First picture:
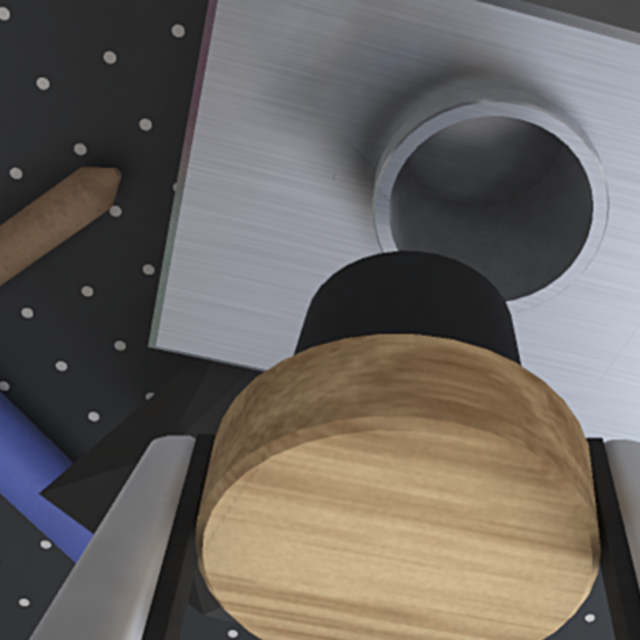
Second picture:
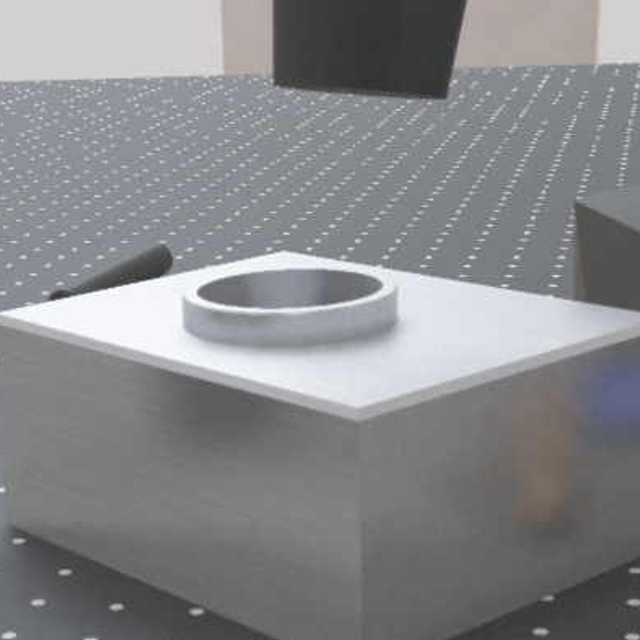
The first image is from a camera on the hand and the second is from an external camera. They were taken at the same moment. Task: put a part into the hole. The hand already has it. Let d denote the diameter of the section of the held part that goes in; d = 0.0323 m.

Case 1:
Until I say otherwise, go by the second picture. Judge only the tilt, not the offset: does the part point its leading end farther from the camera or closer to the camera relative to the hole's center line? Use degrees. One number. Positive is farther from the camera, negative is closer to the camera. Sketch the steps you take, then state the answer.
If it were straight, the part would be seen about 84° from end-on
It's seen about 92° from end-on
Its back end leans 92 - 84 = 8° farther from the camera, so its leading end points closer to the camera
Answer: -8
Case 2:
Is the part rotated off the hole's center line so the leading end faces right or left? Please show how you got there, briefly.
Leading end at [359, 92]
10 mm back along its center line: [366, 28]
If it were straight, that would be at [358, 28]
The difference has a component of 7.4 px right
At about 6.18 px/mm, that's 7.4 / 6.18 = 1.2 mm
Its back end leans asin(1.2 / 10) = 7° that way, so its leading end points left
Answer: Left
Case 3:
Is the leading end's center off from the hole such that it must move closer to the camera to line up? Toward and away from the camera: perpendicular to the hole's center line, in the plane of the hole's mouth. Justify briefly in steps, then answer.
The second picture: leading end at [359, 92], hole at [289, 287]
The first picture: leading end at [409, 334], hole at [491, 213]
Let g be the gap along the axis, d the offset away from the second picture's camera, and s the offset to the right in the second picture
s ≈ 12.6 mm
In the second picture it looks 31.2 mm out along the axis: 0.98 g + 0.21 d = 31.2
In the first picture it looks 14.7 mm out along the axis: 0.42 g + 0.83 d + 0.36 s = 14.7
Solving: g = 32.8 mm, d = -4.3 mm
Answer: No
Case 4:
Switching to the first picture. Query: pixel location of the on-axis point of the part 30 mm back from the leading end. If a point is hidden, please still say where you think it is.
[401, 500]
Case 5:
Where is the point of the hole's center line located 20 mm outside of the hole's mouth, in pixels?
[499, 271]
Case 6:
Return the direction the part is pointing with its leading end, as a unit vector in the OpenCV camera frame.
[0.01, -0.65, 0.76]
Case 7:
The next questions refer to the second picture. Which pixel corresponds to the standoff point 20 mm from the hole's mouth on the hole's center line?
[285, 171]
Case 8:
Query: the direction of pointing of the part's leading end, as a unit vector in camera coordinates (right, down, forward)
[-0.08, 0.96, 0.26]
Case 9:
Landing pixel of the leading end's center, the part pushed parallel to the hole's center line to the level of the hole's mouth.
[362, 290]
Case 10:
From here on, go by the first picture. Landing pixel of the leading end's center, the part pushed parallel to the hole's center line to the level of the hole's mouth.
[409, 230]
